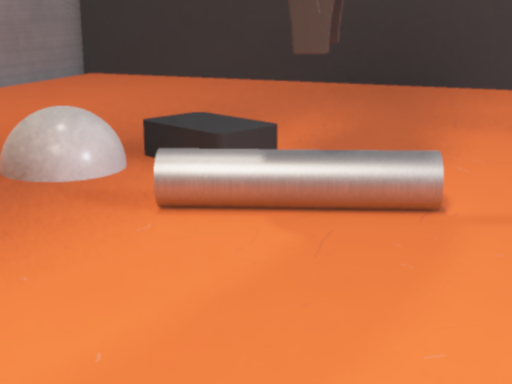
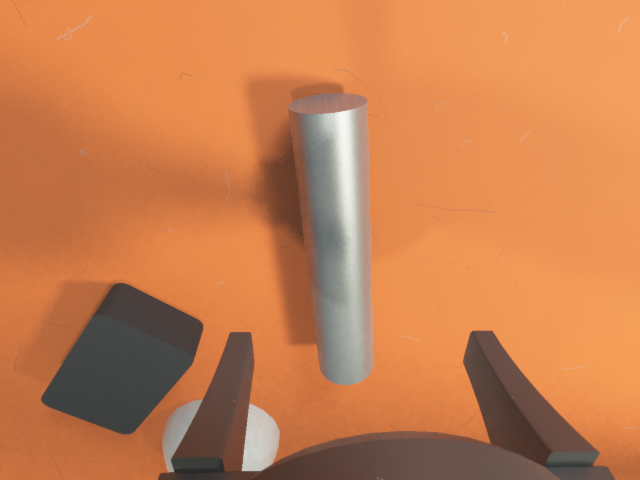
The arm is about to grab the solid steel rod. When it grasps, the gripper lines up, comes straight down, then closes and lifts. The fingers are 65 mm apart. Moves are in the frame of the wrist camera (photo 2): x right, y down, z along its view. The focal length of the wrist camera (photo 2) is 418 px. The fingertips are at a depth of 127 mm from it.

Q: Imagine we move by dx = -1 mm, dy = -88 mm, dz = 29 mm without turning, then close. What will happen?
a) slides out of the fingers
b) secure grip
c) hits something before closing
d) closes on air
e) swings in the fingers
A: e

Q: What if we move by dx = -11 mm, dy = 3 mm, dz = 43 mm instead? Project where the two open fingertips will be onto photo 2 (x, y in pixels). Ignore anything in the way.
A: (243, 327) and (402, 326)

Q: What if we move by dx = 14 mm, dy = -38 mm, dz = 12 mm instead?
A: (300, 222) and (495, 222)
